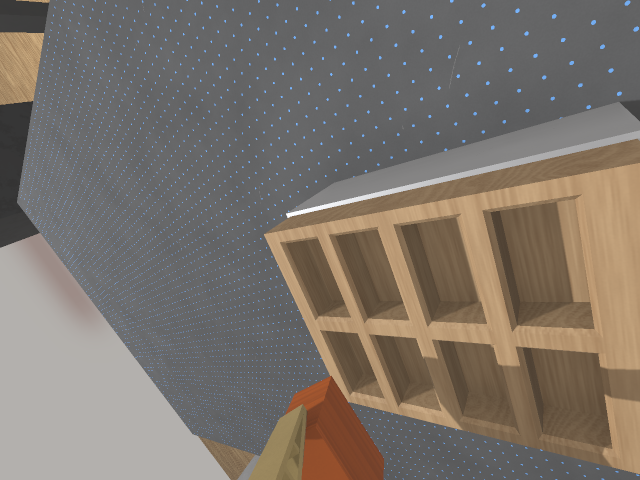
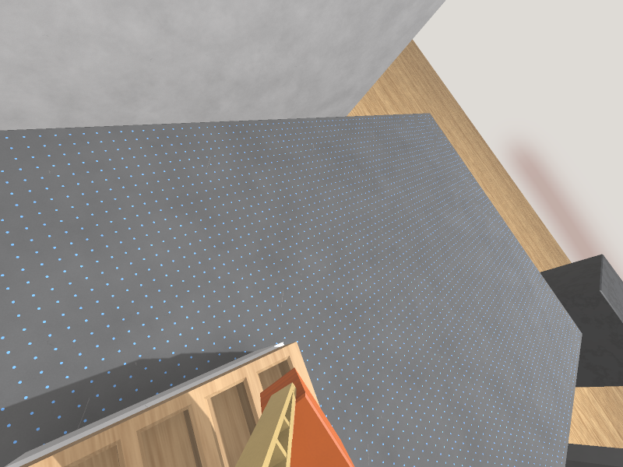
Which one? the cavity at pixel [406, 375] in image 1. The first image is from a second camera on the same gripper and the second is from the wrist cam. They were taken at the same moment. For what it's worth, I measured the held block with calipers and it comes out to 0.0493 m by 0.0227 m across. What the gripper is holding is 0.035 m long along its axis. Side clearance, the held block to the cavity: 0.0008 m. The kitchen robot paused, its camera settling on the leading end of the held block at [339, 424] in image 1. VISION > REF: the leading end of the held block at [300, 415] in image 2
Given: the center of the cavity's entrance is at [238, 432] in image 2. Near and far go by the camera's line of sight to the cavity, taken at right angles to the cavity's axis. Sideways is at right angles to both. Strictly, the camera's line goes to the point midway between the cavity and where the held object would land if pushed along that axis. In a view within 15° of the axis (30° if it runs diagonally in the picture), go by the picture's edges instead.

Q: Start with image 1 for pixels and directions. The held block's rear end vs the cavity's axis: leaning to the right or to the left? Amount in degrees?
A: 13° right
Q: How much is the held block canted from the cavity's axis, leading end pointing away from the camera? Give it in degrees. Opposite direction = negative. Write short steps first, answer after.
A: If it were straight, the held block would be seen about 65° from end-on
It's seen about 39° from end-on
Its rear end leans 65 - 39 = 26° nearer to the camera, so its leading end points further from the camera
=> 26
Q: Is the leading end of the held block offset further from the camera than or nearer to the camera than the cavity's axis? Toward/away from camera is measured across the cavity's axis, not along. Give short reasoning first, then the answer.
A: Image 1: leading end at [339, 424], cavity at [406, 375]
Image 2: leading end at [300, 415], cavity at [238, 432]
Let g be the gap along the axis, d the offset away from image 1's camera, and s the offset to the right in image 1
s ≈ -19.5 mm
In image 1 it looks 37.4 mm out along the axis: 0.8 g + 0.6 d + 0.04 s = 37.4
In image 2 it looks -14.3 mm across the axis (down is positive): -1.0 d + 0.06 s = -14.3
Solving: g = 37.9 mm, d = 13.1 mm
=> further
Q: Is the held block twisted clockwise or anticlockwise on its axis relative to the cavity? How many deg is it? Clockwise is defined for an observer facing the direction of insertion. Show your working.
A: Across its leading end, its midline runs from [322, 431] to [356, 416]
Matched to the cavity, that would run from [319, 426] to [358, 421]
So it's rolled about 16° anticlockwise
=> 16° anticlockwise
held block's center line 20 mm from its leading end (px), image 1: [332, 455]
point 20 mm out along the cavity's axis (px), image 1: [393, 405]
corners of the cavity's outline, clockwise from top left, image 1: [373, 337], [414, 341], [440, 414], [400, 405]
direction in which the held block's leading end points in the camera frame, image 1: [0.20, -0.14, 0.97]
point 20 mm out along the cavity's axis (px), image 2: [251, 435]
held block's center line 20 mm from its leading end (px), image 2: [307, 436]
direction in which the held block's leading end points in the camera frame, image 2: [-0.21, 0.11, 0.97]
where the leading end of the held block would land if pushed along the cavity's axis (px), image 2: [272, 413]
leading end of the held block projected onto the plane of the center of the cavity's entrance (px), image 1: [369, 369]
